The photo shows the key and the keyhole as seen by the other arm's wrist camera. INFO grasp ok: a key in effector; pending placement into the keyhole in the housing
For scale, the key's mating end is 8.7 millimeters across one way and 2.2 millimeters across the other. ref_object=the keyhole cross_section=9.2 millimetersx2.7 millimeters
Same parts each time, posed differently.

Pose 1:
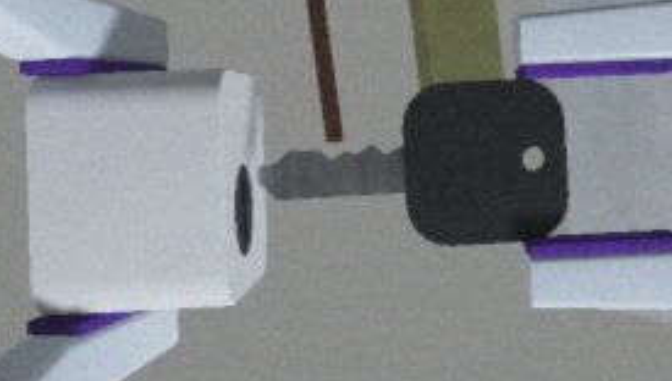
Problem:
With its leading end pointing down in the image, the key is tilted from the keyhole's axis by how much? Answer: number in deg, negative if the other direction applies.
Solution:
1
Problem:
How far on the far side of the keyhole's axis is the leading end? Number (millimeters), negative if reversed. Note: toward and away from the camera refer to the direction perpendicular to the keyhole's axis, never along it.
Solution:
2.6
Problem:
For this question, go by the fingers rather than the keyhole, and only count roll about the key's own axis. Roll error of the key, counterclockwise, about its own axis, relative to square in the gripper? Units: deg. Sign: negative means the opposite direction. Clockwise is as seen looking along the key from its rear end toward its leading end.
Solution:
0
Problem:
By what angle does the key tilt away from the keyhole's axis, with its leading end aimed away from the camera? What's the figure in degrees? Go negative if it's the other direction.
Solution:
0
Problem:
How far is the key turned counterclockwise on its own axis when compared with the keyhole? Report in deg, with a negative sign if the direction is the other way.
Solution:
0
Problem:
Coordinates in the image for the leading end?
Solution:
(258, 174)

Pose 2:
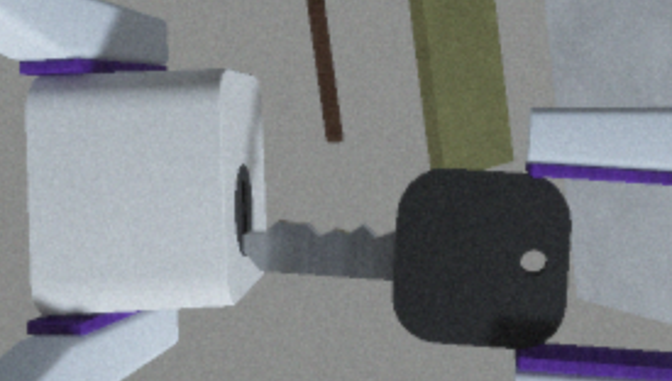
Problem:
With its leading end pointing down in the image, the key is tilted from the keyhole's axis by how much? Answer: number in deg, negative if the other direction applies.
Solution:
-7
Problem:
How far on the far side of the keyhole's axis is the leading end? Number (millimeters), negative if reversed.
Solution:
-1.6
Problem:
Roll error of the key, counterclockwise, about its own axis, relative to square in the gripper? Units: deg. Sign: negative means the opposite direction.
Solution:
3
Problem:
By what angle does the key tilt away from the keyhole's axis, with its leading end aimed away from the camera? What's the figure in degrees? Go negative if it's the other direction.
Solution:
5
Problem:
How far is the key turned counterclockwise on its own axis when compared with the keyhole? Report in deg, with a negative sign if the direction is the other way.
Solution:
3
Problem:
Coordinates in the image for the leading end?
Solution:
(245, 241)

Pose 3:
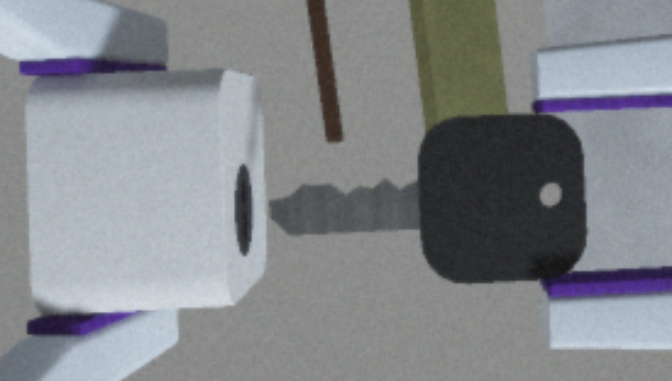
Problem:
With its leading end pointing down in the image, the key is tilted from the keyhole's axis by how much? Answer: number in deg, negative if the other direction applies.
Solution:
0
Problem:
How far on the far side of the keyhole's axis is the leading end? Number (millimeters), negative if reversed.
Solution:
0.0
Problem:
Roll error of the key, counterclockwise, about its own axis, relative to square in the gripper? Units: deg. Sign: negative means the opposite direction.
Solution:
0
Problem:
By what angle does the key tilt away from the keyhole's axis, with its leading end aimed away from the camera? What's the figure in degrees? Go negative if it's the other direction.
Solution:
0
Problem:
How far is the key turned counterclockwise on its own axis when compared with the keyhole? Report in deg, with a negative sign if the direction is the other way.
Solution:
0
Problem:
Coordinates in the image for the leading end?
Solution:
(270, 208)

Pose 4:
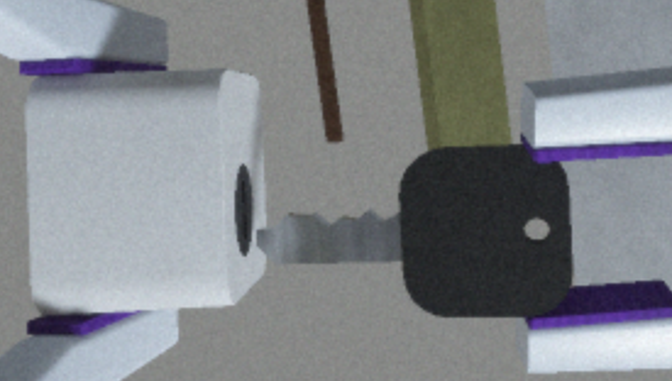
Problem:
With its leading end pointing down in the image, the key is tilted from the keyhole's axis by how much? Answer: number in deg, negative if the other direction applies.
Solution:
-1
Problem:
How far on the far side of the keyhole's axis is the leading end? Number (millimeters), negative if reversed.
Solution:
3.5
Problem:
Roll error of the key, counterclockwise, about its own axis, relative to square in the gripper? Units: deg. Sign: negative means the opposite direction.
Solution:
-13
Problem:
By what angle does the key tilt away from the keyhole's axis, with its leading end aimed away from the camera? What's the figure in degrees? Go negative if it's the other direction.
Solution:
9
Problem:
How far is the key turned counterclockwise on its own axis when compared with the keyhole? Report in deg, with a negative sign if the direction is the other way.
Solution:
4
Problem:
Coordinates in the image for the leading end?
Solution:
(258, 237)

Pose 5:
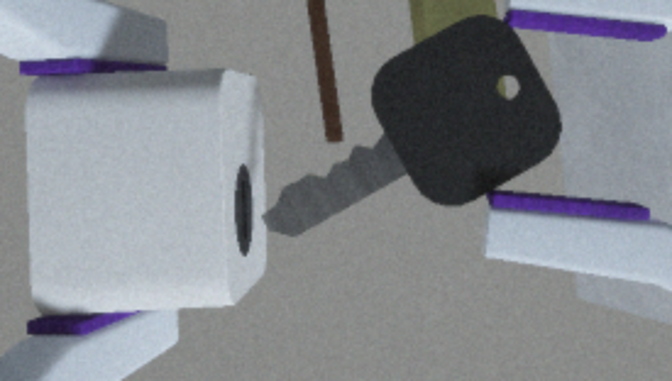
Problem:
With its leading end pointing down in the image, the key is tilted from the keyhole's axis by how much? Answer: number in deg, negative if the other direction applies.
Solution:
27
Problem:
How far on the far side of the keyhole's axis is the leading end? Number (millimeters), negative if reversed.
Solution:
1.5
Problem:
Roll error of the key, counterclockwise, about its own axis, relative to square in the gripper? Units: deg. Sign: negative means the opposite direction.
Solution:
-1
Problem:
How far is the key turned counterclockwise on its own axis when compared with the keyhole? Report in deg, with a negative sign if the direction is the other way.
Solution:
0
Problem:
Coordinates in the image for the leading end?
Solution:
(265, 222)

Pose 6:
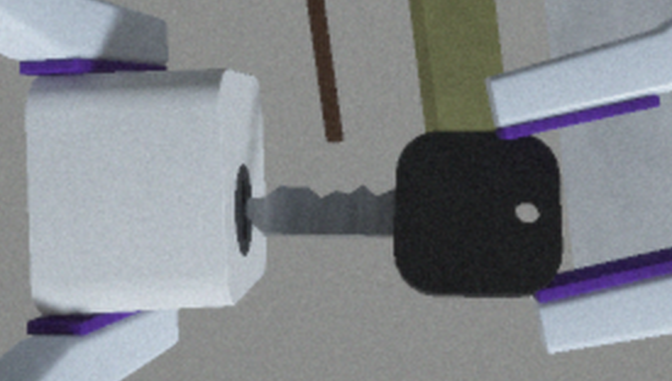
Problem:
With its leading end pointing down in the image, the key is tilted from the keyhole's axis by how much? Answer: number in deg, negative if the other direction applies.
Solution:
-4
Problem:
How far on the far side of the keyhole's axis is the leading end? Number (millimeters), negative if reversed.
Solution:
1.4
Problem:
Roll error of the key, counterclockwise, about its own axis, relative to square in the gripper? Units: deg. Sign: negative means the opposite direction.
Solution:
-22
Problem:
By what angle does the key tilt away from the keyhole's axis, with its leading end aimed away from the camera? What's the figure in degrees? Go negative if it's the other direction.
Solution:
2
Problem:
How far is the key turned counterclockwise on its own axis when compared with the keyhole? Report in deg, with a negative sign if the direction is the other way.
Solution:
-22
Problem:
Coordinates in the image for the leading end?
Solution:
(247, 208)

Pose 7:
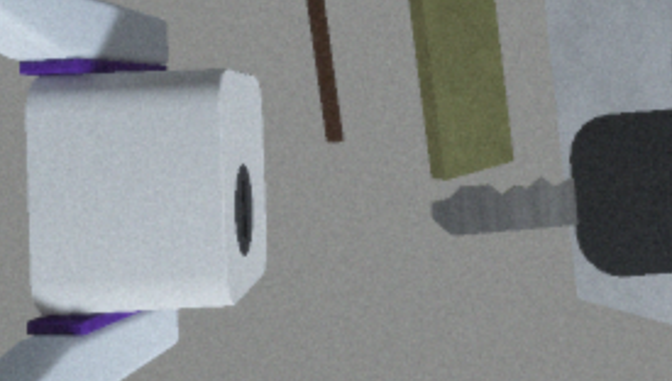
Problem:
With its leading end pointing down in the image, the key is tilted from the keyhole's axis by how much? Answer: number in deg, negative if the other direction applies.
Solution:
2
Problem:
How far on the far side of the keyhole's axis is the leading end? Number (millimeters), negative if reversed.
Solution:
2.4
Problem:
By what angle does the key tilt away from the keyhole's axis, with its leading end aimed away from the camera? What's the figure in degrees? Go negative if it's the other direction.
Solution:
1
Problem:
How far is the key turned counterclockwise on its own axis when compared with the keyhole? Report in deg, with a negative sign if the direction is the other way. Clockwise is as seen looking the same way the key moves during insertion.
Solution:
0
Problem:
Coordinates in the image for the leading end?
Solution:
(431, 210)

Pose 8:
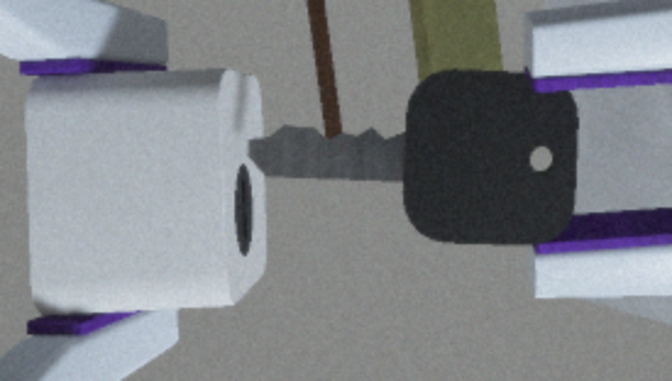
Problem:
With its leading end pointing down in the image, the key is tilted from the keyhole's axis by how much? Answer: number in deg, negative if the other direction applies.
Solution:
-5
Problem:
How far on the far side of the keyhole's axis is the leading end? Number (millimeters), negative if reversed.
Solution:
-6.8
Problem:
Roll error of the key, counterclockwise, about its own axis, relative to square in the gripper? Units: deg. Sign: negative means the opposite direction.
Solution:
-20
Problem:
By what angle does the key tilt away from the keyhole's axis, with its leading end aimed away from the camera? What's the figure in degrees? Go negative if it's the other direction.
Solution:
-2
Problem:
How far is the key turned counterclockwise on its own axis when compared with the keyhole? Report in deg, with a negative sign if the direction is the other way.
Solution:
0
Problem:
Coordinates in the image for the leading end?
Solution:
(249, 147)
